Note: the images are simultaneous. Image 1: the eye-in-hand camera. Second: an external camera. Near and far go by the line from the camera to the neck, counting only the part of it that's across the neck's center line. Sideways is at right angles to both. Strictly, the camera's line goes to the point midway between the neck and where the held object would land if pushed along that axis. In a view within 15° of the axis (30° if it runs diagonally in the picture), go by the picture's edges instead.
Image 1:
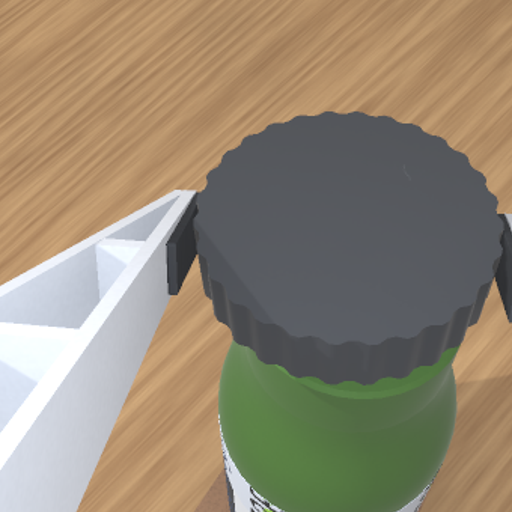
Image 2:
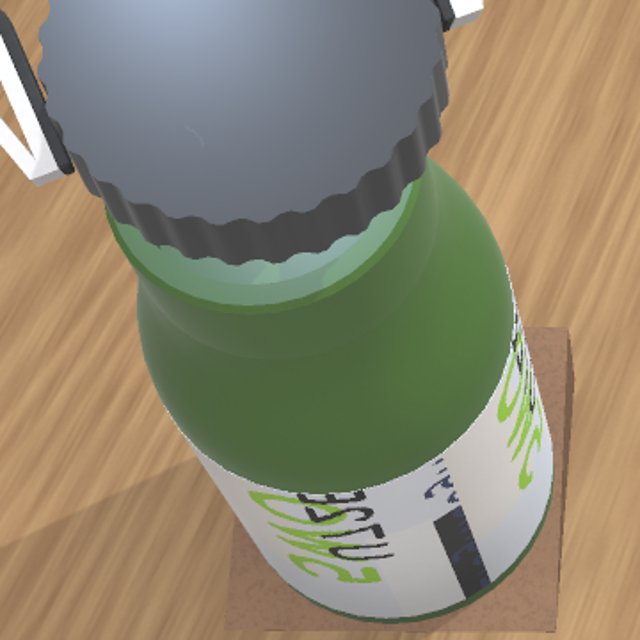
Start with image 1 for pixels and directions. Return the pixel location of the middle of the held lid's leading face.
(344, 254)
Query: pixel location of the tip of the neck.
(355, 289)
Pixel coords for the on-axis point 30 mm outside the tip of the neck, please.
(373, 191)
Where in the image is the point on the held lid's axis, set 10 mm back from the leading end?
(347, 218)
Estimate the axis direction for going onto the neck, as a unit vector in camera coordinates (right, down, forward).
[-0.04, 0.65, 0.76]
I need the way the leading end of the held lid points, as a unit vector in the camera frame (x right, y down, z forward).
[0.00, 0.68, 0.73]
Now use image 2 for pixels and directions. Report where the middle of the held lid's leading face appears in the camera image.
(255, 89)
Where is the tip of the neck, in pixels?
(261, 164)
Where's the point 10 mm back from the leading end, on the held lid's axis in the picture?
(242, 50)
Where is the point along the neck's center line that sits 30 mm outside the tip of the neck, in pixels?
(210, 50)
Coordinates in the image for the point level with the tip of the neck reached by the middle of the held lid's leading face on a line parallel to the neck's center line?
(278, 142)
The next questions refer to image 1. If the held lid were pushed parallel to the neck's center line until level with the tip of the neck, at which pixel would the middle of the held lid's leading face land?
(338, 297)
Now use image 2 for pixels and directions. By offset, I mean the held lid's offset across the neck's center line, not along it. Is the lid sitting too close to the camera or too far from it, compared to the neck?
Too far
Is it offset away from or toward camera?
Away
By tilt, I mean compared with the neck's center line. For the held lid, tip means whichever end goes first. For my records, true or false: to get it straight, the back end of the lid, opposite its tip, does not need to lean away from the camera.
False
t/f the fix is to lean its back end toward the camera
false
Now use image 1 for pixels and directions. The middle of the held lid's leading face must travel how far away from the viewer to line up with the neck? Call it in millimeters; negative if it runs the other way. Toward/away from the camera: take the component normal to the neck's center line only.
3
